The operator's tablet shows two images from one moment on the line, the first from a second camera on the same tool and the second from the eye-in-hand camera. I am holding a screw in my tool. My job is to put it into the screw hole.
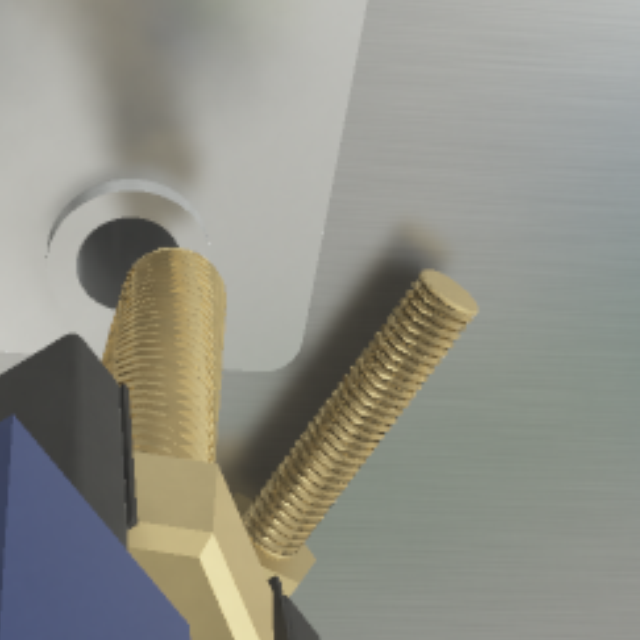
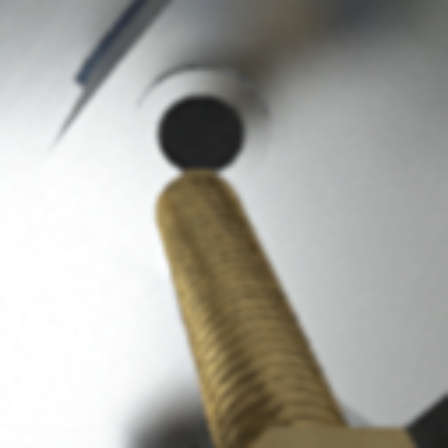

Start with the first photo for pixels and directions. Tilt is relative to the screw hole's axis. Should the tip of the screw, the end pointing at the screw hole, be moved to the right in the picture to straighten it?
No
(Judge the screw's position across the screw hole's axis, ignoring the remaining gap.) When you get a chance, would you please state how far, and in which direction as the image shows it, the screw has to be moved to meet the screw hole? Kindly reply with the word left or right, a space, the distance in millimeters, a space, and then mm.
left 4.8 mm
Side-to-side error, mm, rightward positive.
4.8 mm
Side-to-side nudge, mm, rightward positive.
-4.8 mm
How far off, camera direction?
2.5 mm too close to the camera.
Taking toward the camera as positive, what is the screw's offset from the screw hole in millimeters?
2.5 mm
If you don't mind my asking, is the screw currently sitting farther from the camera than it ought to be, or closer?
closer
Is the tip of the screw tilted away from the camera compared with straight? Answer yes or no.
yes
